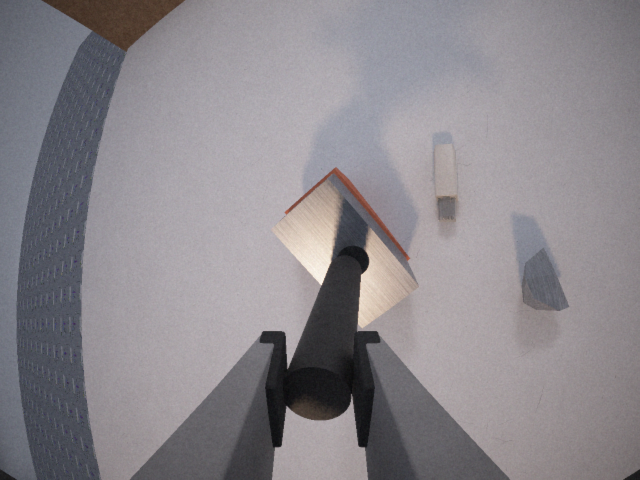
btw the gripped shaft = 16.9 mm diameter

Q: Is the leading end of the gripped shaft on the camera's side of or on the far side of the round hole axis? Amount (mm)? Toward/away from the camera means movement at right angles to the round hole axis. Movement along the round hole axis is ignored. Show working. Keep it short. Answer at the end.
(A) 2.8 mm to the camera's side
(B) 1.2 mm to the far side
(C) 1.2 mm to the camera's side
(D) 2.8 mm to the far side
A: Leading end at (344, 271), round hole at (352, 261)
Gap along the axis ≈ 7.9 mm
Pushed straight in, it lands at (345, 266)
Its miss has a component of 5.1 px away from the camera
Scale that way ≈ 1.79 px/mm
Offset = 5.1 / 1.79 = 2.8 mm
Final answer: D
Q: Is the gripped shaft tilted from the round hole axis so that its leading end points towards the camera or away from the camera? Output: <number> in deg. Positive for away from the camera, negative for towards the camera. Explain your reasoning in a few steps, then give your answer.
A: If it were straight, the gripped shaft would be seen about 21° from end-on
It's seen about 18° from end-on
Its rear end leans 21 - 18 = 3° towards the camera, so its leading end points away from the camera
Final answer: 3
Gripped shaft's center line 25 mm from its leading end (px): (340, 289)
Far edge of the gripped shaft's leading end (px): (343, 287)
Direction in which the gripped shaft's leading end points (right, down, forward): [0.14, -0.21, 0.97]
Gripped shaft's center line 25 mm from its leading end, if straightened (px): (343, 291)
